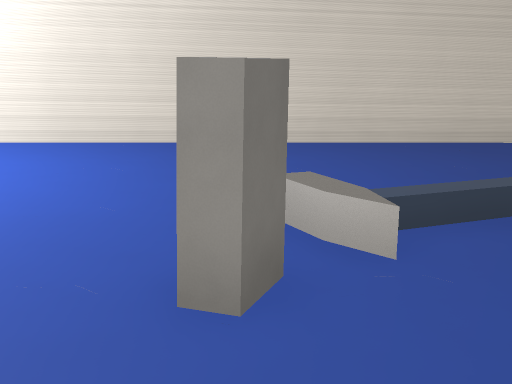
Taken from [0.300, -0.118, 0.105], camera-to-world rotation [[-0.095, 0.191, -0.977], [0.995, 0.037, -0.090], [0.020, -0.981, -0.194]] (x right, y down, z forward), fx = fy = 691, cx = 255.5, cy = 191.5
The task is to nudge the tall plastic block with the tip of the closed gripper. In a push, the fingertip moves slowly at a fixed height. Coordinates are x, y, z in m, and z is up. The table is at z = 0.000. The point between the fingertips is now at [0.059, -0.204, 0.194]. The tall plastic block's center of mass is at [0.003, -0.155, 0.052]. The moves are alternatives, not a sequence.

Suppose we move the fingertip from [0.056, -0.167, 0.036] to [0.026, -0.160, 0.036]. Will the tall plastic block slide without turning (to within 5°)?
Yes.

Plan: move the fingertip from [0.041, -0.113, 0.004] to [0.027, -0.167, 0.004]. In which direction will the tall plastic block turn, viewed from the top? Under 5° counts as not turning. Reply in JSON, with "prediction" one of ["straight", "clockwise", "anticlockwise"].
{"prediction": "clockwise"}
